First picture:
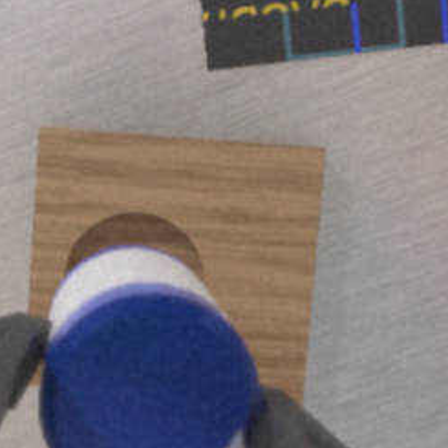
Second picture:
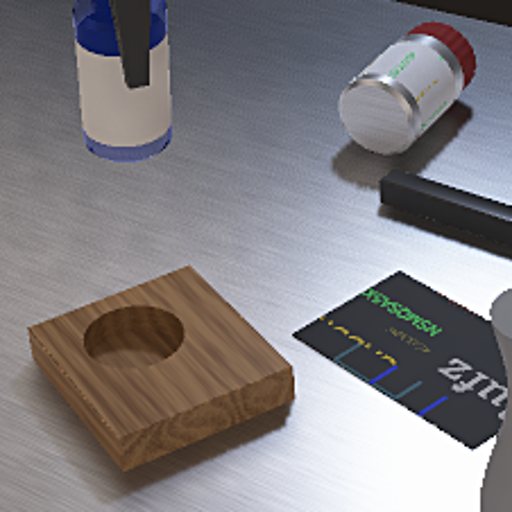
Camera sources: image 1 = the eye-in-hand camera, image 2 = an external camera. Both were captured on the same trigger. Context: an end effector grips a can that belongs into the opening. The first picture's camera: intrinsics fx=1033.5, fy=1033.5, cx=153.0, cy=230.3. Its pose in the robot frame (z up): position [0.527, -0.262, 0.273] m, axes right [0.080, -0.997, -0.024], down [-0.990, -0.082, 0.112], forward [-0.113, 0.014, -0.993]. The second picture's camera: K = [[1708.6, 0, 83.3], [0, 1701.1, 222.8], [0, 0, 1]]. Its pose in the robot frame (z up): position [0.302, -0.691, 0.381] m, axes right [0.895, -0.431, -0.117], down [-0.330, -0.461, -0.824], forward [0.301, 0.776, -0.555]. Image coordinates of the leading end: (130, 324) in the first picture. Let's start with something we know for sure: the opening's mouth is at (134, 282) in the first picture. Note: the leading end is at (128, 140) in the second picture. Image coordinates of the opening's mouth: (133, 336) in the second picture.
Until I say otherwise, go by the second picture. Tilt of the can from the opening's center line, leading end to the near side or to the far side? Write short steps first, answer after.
Leading end at (128, 140)
20 mm back along its center line: (124, 89)
If it were straight, that would be at (121, 86)
The difference has a component of 2.6 px to the near side
At about 1.55 px/mm, that's 2.6 / 1.55 = 1.7 mm
Its tail end leans asin(1.7 / 20) = 5° that way, so its leading end points to the far side
So: Far side

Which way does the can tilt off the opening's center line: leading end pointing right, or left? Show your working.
Leading end at (128, 140)
20 mm back along its center line: (124, 89)
If it were straight, that would be at (121, 86)
The difference has a component of 2.8 px right
At about 3.16 px/mm, that's 2.8 / 3.16 = 0.9 mm
Its tail end leans asin(0.9 / 20) = 3° that way, so its leading end points left
So: Left

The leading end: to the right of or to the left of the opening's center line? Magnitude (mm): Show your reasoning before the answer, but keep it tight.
Leading end at (128, 140), opening at (133, 336)
Gap along the axis ≈ 80.0 mm
Pushed straight in, it lands at (151, 334)
Its miss has a component of 17.9 px right
Scale that way ≈ 2.86 px/mm
Offset = 17.9 / 2.86 = 6.3 mm
So: 6.3 mm right

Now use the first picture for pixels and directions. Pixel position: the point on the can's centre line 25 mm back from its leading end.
(139, 357)

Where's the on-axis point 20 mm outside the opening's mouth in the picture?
(130, 295)

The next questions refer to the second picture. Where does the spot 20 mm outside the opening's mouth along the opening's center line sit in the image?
(127, 290)

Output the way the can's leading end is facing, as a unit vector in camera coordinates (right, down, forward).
[0.07, 0.78, 0.62]

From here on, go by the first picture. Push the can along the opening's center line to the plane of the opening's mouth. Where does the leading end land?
(145, 260)

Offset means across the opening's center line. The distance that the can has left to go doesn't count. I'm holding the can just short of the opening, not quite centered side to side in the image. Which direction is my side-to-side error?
Rightward.

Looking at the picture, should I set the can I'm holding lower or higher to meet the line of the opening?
lower
